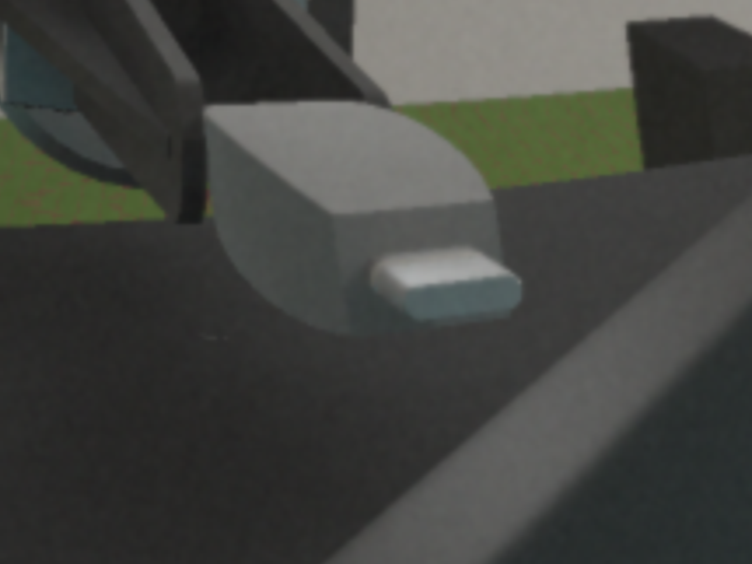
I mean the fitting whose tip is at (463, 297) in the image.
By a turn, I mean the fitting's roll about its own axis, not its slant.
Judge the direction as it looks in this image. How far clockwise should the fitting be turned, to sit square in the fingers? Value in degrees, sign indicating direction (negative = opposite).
7
